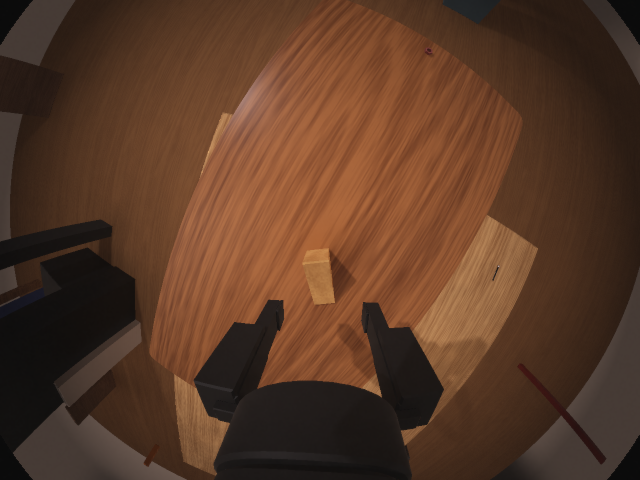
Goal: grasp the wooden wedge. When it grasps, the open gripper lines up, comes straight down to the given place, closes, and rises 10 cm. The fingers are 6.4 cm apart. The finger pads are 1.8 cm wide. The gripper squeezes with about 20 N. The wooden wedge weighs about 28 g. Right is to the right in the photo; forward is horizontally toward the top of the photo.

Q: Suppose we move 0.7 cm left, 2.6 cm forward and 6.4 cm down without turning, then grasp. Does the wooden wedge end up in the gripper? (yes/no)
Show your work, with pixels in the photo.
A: Open fingertips: (287, 259) and (348, 260)
Their height above the table: 2.9 cm
Way in: clear.
The fingers overlap it by 2.1 cm from their tips.
Width at the pads: 2.6 cm
Once gripped, the pads press on it head-on.
Weight: about 28 g
Center of mass: (319, 273), 2.0 cm horizontally from the middle of where it's gripped
The pads can hold that.
Answer: yes

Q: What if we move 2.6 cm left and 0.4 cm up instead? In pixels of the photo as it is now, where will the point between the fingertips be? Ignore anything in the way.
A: (290, 312)

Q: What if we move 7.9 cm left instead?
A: (231, 306)

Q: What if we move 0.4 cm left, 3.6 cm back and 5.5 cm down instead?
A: (320, 316)

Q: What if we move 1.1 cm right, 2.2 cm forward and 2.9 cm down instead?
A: (336, 274)

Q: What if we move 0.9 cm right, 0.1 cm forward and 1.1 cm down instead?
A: (333, 304)

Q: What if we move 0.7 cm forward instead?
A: (322, 303)

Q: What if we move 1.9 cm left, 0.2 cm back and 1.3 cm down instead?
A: (301, 305)

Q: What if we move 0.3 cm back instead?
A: (322, 314)
